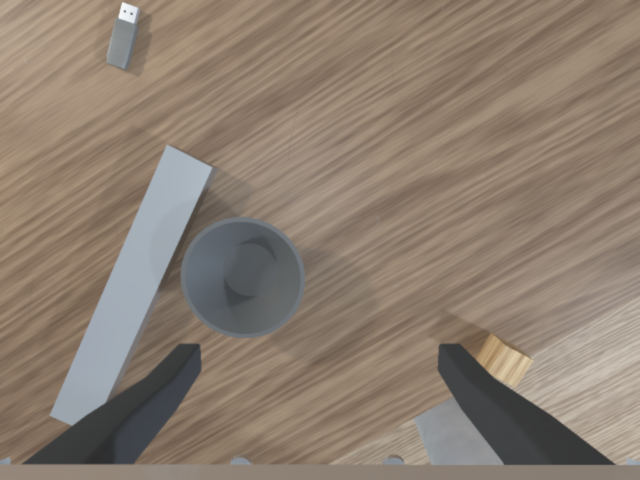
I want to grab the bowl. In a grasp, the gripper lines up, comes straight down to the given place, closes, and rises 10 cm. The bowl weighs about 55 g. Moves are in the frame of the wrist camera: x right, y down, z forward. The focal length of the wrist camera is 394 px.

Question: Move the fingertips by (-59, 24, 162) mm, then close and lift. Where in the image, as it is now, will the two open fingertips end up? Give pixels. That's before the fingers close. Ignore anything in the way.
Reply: (188, 329) and (310, 329)

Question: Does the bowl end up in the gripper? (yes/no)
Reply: no
